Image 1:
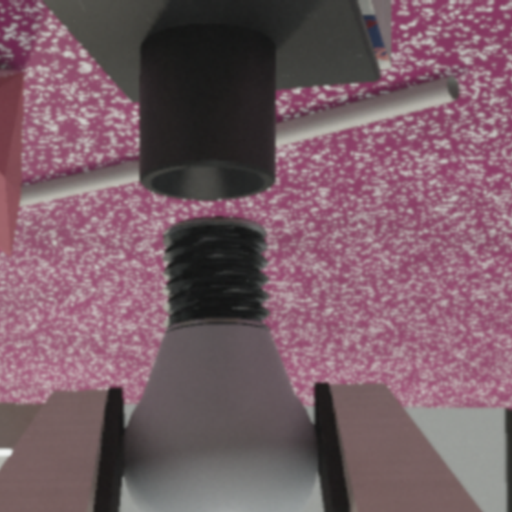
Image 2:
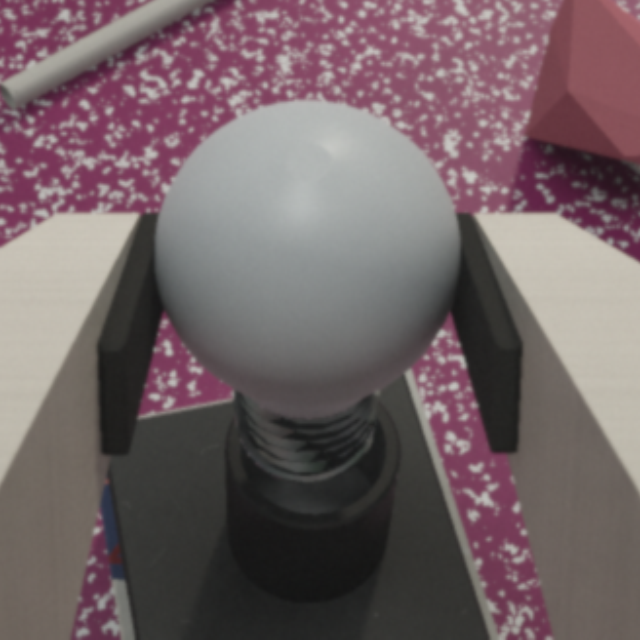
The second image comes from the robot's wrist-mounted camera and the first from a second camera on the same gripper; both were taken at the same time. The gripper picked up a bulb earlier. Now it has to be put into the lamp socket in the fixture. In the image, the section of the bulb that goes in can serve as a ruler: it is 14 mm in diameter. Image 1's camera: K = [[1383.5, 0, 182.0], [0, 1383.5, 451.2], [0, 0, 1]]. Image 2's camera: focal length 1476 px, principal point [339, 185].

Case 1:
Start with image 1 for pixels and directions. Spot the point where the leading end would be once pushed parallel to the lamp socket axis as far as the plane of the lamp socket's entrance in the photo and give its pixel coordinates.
[214, 181]
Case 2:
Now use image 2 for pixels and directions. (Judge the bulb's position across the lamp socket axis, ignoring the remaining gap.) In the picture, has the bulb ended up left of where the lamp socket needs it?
Yes
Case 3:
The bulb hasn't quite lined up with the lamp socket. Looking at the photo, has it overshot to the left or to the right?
It has overshot to the left.
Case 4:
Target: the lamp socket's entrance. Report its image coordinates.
[313, 446]
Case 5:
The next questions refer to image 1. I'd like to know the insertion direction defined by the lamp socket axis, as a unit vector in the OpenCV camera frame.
[0.00, -1.00, 0.09]
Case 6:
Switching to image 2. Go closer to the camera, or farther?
Farther.
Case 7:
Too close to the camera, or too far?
Too close.
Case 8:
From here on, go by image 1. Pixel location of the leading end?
[214, 231]
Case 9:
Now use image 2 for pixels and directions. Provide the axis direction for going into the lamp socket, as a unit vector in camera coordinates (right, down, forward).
[-0.05, 0.63, 0.77]
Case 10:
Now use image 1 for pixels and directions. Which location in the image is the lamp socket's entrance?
[207, 183]
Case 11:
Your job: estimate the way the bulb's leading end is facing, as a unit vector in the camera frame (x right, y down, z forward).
[-0.02, -0.99, 0.14]
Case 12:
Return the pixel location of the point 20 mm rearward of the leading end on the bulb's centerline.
[218, 382]
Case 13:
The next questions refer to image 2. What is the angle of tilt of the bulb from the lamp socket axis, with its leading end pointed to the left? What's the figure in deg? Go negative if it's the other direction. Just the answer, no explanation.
-1.1
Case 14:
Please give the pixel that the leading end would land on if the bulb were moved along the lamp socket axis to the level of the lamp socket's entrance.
[303, 454]
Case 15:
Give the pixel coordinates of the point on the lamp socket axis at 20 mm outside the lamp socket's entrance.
[320, 337]
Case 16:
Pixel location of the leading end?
[305, 421]
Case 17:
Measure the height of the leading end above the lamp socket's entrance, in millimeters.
6.6
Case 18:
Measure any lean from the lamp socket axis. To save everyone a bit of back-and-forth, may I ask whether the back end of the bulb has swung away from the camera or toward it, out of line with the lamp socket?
Toward
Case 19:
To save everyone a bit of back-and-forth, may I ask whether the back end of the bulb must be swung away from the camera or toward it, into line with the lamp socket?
Away
